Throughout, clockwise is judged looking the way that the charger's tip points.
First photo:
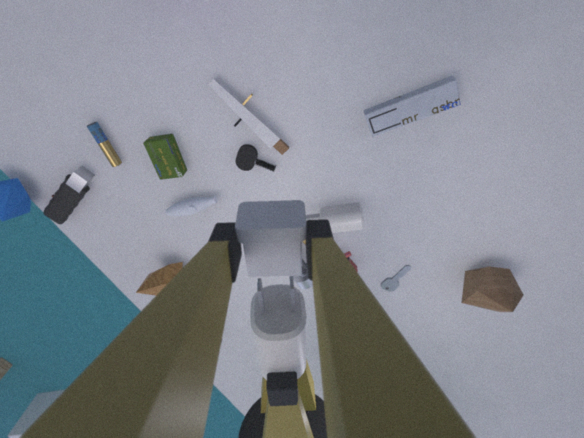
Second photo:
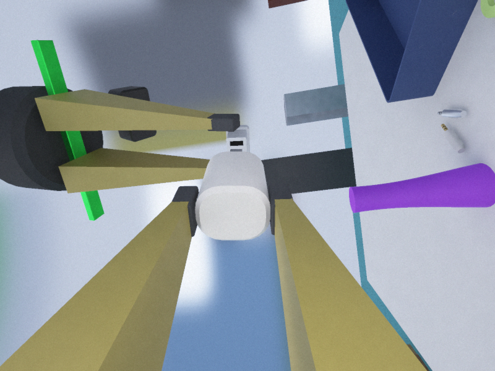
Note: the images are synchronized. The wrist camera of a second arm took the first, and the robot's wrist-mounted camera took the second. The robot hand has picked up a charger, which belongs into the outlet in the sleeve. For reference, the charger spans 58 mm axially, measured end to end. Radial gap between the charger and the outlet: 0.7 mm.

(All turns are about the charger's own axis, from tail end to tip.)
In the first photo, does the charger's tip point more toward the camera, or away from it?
Toward
